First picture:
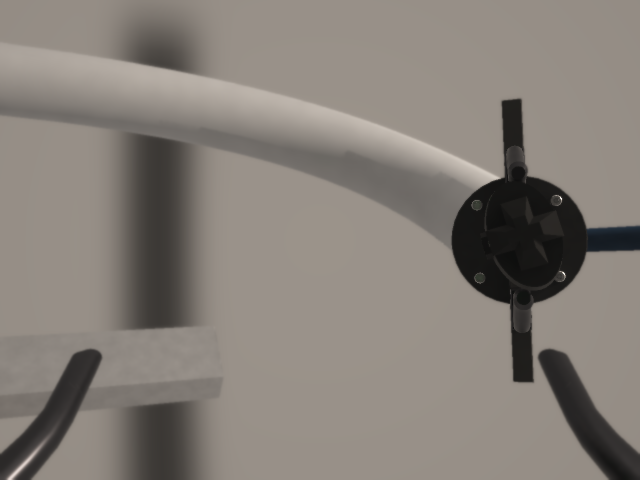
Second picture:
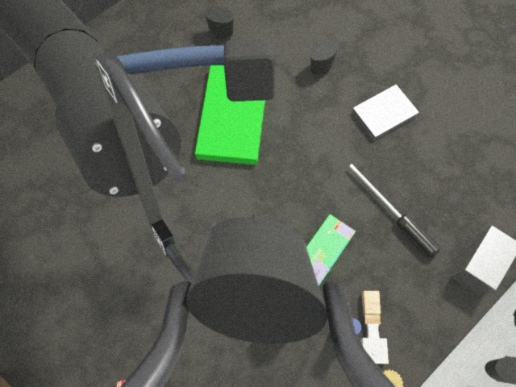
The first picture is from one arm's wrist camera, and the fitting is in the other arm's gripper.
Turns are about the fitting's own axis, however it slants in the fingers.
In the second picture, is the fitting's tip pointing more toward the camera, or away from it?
Away
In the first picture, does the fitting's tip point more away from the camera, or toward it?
Toward
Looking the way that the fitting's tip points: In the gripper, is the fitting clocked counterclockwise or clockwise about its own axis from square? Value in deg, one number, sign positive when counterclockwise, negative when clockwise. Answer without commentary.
-15
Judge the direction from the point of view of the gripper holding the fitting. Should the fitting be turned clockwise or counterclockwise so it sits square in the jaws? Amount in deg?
Counterclockwise, 15°
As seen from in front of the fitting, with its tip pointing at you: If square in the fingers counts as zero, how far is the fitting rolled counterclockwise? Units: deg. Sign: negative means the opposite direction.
15
